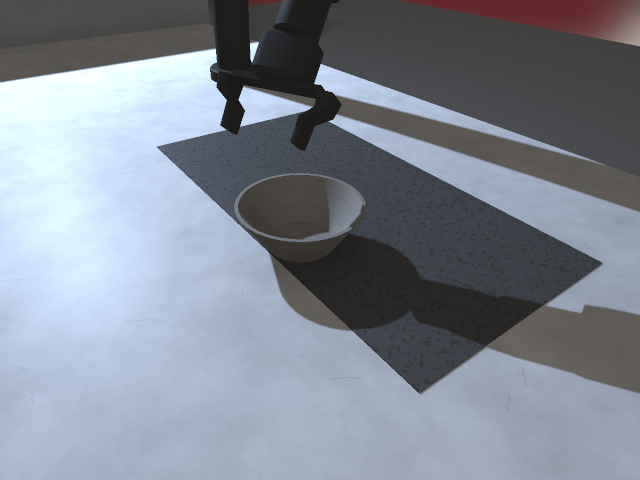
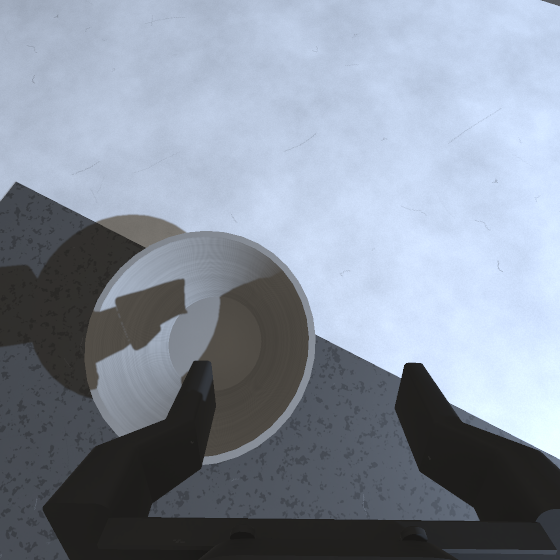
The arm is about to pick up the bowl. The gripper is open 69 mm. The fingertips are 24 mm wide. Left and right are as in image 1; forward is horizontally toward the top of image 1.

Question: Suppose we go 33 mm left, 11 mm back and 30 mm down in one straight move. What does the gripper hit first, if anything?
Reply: Nothing
